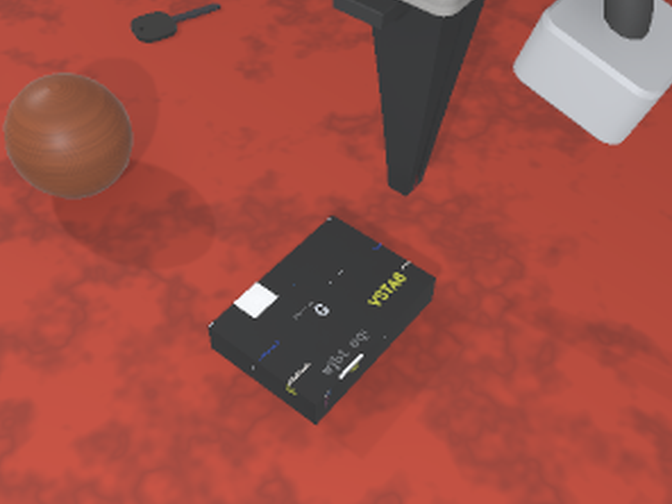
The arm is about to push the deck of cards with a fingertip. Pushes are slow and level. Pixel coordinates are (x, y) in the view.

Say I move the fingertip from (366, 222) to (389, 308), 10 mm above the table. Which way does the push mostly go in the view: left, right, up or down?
down

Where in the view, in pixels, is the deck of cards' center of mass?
(324, 312)

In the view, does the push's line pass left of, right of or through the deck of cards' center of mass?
Right of it

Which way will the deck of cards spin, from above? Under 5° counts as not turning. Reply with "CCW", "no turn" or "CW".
CW
